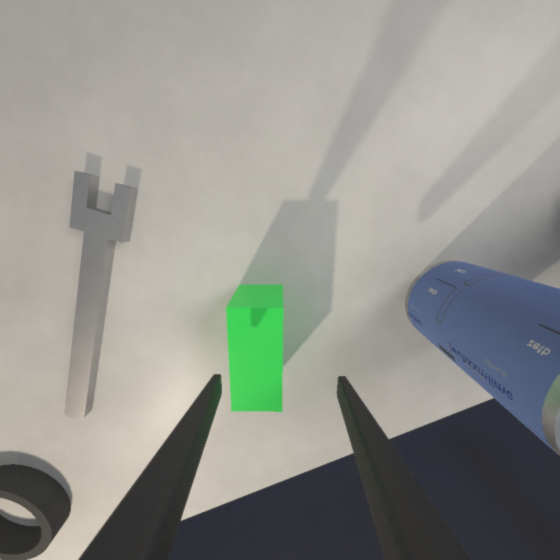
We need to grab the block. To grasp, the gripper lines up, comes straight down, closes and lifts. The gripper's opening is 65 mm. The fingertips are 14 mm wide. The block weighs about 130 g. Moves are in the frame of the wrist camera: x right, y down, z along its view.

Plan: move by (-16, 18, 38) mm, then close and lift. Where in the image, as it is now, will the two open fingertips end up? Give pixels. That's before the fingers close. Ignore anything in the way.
(211, 387) and (302, 388)

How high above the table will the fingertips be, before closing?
44 mm

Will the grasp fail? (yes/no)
no

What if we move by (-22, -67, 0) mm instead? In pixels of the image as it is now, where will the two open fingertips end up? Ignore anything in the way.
(182, 263) and (297, 265)

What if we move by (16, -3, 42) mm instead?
(256, 356) and (346, 358)

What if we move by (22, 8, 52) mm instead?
(265, 366) and (351, 368)

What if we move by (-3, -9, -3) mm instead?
(215, 369) and (333, 371)

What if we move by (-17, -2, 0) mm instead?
(191, 379) and (307, 381)

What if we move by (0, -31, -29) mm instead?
(207, 339) and (350, 341)

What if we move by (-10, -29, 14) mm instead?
(211, 327) and (316, 329)

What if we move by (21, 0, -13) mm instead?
(257, 393) and (383, 395)
